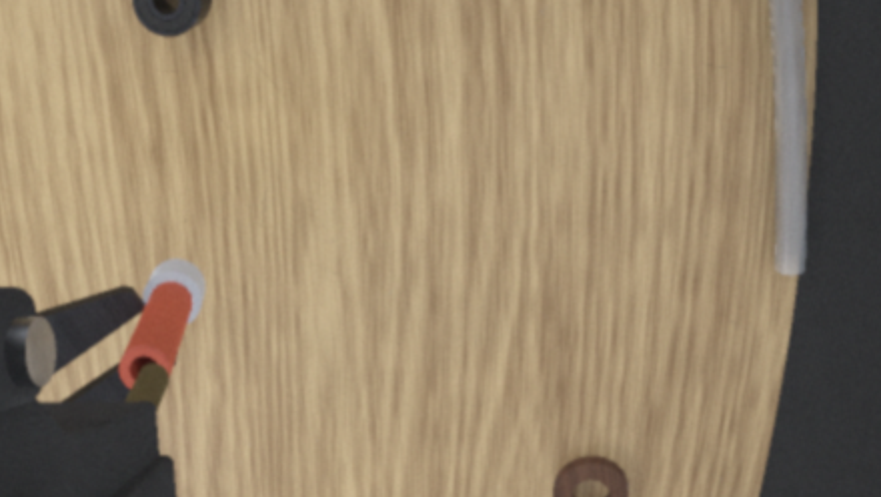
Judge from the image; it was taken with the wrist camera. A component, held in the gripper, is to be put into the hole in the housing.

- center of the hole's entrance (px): [144, 370]
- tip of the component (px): [154, 377]
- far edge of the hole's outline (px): [139, 383]
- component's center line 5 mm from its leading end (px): [148, 389]
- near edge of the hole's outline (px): [149, 357]
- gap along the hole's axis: 9.9 mm
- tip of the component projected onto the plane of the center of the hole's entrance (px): [163, 353]
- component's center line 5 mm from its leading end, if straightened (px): [149, 391]

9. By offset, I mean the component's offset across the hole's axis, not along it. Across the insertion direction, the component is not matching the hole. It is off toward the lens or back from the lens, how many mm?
Toward the lens, 3.7 mm.

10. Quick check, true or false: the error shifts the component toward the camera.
True

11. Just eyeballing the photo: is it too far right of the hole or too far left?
It's too far right.

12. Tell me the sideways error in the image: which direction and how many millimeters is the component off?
Right, 1.7 mm
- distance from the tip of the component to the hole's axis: 4.1 mm
